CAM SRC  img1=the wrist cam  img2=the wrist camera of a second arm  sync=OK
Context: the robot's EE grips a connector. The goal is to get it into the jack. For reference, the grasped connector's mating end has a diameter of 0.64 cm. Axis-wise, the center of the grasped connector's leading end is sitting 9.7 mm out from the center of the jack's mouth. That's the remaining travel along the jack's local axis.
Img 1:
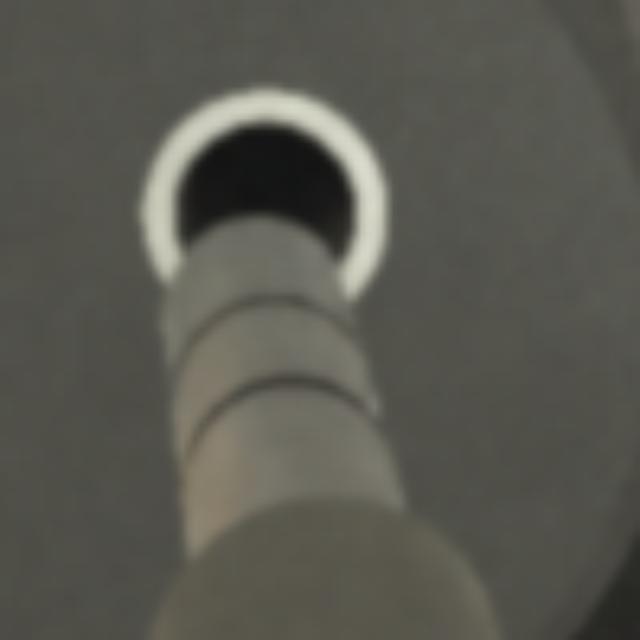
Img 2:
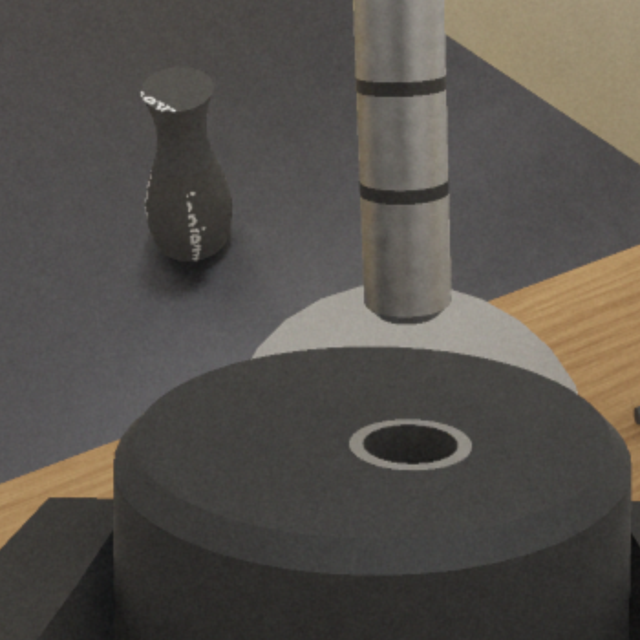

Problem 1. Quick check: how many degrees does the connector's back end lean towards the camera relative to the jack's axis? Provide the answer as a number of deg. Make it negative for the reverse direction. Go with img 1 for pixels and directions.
0

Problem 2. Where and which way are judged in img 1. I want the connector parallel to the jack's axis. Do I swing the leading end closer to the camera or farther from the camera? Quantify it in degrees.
0°

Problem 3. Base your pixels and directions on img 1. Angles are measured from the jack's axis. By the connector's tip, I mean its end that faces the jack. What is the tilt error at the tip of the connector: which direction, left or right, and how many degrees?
Left, 6°

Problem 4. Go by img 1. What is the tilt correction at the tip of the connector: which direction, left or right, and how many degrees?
Right, 6°
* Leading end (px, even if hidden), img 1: (253, 301)
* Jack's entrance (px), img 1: (265, 213)
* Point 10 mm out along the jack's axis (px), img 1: (256, 296)
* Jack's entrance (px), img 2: (410, 444)
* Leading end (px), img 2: (408, 313)
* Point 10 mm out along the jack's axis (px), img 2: (411, 309)
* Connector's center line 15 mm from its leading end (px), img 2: (401, 110)
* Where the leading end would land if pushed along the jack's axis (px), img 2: (406, 443)
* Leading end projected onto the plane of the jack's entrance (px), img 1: (262, 221)
